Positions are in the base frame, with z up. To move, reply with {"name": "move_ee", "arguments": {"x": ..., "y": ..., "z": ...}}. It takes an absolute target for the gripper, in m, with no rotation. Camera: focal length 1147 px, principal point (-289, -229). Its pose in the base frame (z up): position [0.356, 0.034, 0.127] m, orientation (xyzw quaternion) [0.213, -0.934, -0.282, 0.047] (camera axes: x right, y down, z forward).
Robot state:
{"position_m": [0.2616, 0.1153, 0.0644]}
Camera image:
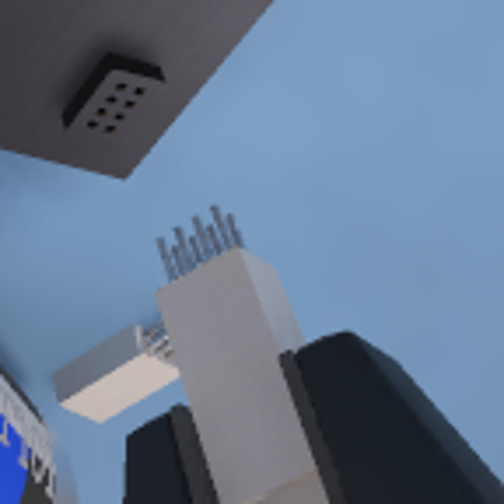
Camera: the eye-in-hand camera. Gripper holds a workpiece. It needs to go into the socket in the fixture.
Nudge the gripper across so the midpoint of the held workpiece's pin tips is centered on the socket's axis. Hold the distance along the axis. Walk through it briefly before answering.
Now at [0.2616, 0.1153, 0.0644]
Move by [0.0015, 0.0042, 0.0000]
x: 0.2616 + 0.0015 = 0.2631
y: 0.1153 + 0.0042 = 0.1195
z: 0.0644 + 0.0000 = 0.0644
So: {"name": "move_ee", "arguments": {"x": 0.2631, "y": 0.1195, "z": 0.0644}}
